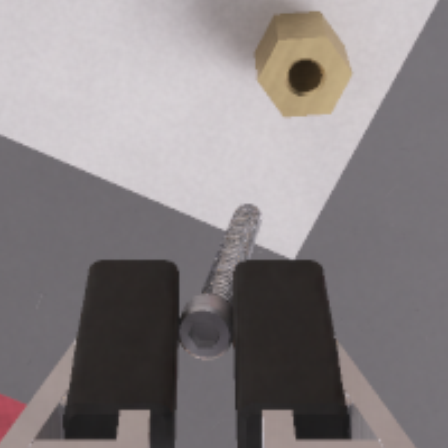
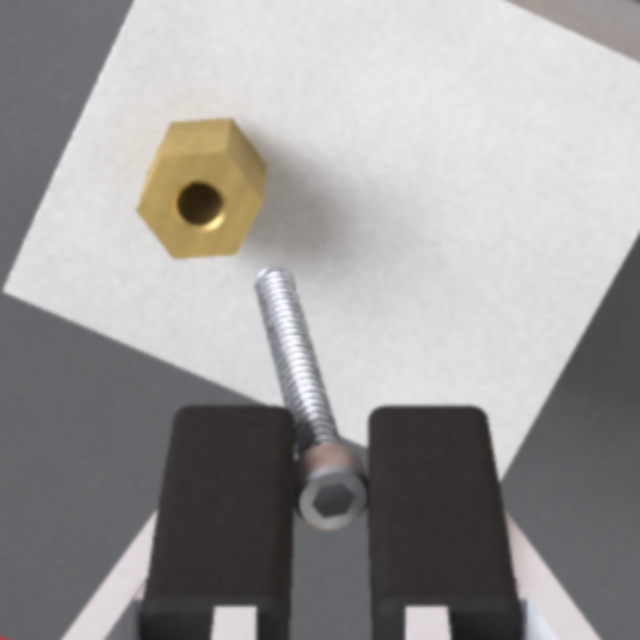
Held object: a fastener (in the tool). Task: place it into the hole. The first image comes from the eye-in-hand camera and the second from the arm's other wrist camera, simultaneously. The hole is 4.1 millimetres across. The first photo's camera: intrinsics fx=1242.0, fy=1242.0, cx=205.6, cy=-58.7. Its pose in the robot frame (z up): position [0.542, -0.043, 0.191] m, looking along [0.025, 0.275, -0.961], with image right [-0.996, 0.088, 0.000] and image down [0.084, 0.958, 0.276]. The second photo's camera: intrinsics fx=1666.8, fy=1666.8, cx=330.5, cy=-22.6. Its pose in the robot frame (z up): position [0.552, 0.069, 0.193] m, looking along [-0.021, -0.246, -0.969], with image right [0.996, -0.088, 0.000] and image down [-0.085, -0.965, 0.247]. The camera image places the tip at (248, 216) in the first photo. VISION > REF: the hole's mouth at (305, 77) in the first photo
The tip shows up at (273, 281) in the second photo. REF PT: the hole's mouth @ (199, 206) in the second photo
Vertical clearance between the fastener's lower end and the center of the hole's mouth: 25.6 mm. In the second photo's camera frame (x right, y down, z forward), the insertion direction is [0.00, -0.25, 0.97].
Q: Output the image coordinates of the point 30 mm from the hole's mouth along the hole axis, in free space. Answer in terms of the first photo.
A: (329, 197)
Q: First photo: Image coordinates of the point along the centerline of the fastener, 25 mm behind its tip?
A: (204, 333)
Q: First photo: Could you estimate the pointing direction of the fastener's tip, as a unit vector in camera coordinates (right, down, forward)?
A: [0.17, -0.16, 0.97]
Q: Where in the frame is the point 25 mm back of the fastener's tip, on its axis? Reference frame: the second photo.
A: (332, 499)
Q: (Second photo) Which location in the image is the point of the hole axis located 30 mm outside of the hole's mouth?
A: (167, 365)
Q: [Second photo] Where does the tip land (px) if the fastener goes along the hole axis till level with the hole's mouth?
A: (283, 159)
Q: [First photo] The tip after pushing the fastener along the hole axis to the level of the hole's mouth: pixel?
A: (241, 112)
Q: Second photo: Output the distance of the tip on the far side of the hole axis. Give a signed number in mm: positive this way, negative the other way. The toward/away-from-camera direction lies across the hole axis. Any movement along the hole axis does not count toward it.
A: -5.5
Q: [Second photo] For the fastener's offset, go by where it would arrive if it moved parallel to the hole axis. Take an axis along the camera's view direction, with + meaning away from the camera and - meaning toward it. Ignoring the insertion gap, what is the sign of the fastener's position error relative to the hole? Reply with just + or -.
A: -
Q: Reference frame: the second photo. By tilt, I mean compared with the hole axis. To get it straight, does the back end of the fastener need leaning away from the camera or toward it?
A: Toward the camera
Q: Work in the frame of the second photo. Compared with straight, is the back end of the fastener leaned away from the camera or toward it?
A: Away from the camera
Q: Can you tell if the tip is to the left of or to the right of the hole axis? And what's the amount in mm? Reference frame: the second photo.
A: Right, 6.8 mm
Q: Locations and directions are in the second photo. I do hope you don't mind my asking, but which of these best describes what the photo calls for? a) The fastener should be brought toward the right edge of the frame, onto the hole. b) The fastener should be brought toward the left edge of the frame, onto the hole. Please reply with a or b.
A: b
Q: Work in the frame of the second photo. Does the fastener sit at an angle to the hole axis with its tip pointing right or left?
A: Left
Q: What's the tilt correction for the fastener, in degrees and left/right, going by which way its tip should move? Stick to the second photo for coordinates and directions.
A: 11° right
